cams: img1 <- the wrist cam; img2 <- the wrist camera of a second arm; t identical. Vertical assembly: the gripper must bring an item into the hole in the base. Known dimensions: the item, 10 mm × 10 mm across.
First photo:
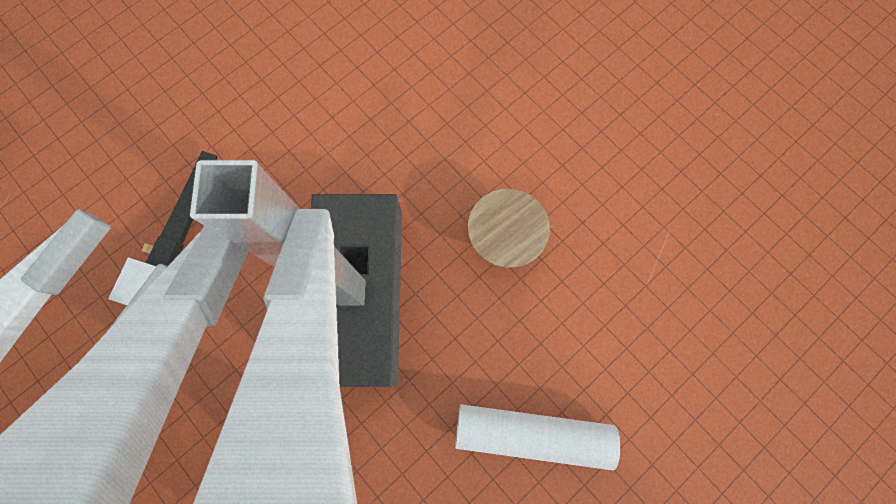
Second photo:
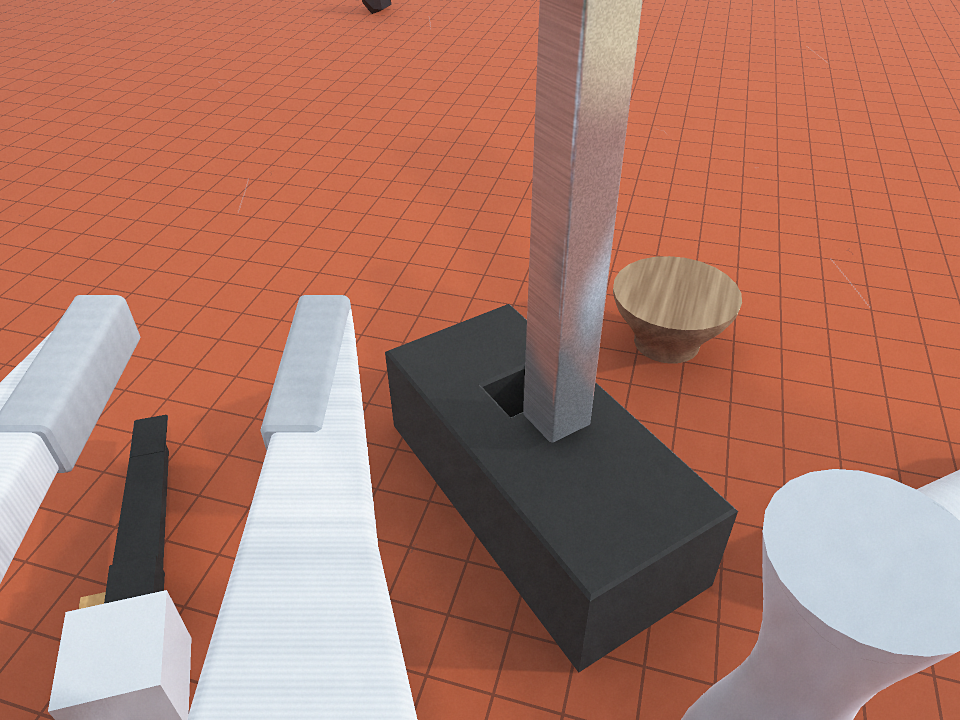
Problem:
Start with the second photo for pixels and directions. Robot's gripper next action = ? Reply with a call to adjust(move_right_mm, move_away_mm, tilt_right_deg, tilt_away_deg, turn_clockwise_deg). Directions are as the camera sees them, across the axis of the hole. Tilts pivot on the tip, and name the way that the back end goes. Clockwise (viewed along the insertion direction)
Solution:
adjust(-8.3, 10.1, 0, 0, 0)
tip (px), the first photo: (351, 292)
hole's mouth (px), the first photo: (353, 259)
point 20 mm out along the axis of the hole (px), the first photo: (342, 247)
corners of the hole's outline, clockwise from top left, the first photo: (339, 246), (368, 246), (366, 273), (338, 273)
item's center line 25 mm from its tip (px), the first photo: (337, 280)
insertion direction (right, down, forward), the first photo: [0.00, 0.23, 0.97]
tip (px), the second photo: (556, 418)
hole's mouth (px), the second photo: (517, 389)
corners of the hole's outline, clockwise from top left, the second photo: (482, 384), (524, 366), (553, 395), (510, 415)
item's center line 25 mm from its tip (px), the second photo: (564, 319)
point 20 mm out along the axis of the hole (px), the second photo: (520, 315)
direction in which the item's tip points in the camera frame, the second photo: [0.01, 0.76, 0.65]
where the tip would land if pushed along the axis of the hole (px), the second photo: (555, 426)
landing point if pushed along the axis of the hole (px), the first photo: (352, 293)
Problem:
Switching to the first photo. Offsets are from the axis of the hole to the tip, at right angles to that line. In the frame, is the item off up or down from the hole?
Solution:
down
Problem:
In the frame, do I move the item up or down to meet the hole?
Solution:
up
